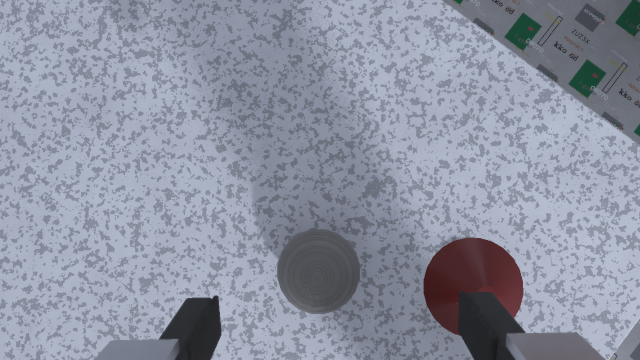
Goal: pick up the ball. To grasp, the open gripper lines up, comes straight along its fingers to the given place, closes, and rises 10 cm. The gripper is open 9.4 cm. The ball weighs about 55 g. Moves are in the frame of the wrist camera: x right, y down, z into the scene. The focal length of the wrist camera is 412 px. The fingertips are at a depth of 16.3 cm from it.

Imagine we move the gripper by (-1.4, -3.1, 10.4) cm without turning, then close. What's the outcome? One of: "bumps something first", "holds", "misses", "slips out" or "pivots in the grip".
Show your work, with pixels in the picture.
Open fingertips: (238, 214) and (383, 210)
Their height above the table: 4.2 cm
Way in: clear.
Between the pads: nothing. They close 0.6 cm to the side of it.
Answer: misses

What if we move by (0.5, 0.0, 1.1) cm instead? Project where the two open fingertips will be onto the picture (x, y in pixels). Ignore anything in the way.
(237, 306) and (461, 302)

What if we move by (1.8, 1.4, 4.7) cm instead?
(278, 311) and (463, 307)

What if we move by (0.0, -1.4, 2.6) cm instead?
(234, 265) and (438, 261)

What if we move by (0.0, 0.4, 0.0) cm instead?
(220, 325) and (458, 321)

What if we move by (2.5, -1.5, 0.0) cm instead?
(282, 277) and (521, 272)

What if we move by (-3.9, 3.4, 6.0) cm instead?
(175, 341) and (348, 338)
